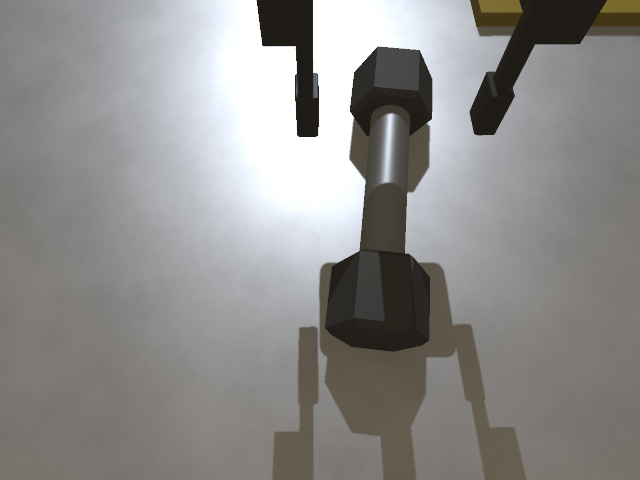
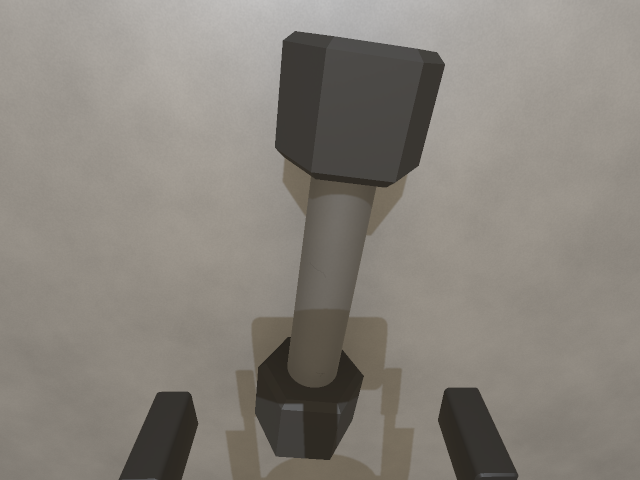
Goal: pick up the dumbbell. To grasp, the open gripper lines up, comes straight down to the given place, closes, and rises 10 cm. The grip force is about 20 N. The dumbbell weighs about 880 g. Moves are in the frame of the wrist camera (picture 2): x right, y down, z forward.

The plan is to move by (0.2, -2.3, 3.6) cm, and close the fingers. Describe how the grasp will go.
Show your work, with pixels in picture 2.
Open fingertips: (232, 305) and (416, 303)
Their height above the table: 3.8 cm
Way in: clear.
Between the pads: nothing. They close 0.4 cm short of it.
Answer: The fingers miss it, and close on air.

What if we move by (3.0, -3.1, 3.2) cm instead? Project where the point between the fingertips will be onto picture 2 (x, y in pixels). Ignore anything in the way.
(398, 284)
